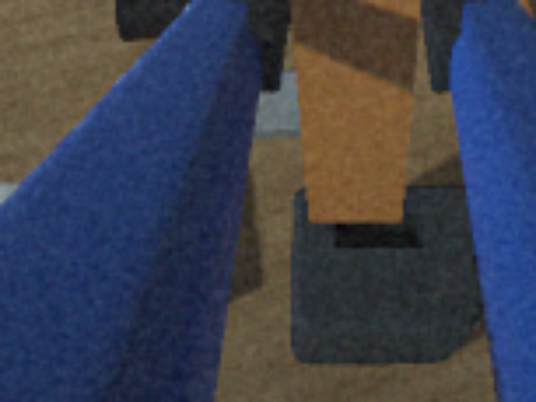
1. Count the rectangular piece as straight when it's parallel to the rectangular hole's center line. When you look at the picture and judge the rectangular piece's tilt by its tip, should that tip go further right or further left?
The tip should go further left.

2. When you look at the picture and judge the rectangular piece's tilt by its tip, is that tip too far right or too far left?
The tip is too far right.

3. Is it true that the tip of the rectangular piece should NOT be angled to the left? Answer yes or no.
no

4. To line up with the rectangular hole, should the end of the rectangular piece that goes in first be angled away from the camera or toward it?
away

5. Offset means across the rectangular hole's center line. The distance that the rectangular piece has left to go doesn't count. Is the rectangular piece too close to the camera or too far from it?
Too close

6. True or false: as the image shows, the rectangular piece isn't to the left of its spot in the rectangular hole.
False

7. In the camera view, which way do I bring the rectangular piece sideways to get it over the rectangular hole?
To the right

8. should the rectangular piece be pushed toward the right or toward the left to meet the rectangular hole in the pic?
toward the right
